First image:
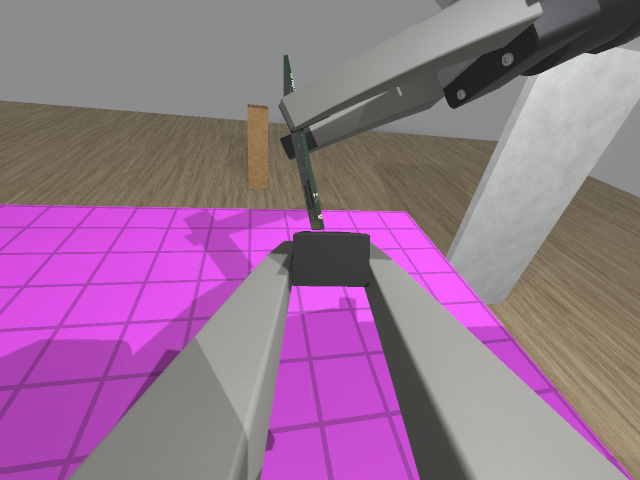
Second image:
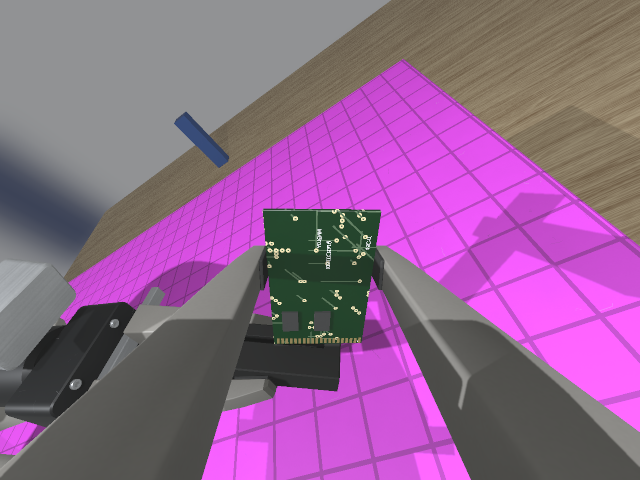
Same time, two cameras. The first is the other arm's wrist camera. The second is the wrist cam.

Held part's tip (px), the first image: (317, 229)
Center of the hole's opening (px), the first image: (318, 231)
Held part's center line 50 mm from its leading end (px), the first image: (294, 124)
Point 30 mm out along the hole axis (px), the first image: (320, 158)
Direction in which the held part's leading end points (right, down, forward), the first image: [0.21, 0.98, 0.06]
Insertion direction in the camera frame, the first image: [-0.02, 1.00, 0.04]
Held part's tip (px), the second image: (318, 342)
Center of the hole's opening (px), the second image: (279, 340)
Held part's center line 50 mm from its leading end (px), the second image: (320, 256)
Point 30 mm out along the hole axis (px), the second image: (274, 306)
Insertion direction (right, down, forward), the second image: [-0.02, 0.71, 0.71]
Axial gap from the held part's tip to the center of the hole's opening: 0.9 mm
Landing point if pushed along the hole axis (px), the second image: (318, 343)
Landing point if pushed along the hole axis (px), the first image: (317, 231)
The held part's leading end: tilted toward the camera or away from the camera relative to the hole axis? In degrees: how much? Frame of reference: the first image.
Away, 1.1 degrees
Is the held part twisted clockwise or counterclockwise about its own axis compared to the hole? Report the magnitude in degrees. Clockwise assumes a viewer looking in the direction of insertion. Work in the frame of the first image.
Counterclockwise, 6.1 degrees
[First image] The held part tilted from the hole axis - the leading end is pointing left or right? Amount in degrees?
Right, 13.0 degrees
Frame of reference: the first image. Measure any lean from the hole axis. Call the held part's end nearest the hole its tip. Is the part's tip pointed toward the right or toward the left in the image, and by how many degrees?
Toward the right, 13.0°
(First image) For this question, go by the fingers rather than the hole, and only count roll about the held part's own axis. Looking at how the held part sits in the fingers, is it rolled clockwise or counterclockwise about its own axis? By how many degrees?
0.0 degrees
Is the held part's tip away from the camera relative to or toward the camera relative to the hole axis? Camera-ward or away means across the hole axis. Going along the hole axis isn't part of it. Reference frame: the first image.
Away
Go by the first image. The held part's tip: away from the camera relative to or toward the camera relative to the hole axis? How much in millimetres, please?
Away, 18.3 mm
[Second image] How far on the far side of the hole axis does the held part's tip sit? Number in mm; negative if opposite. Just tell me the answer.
-2.9
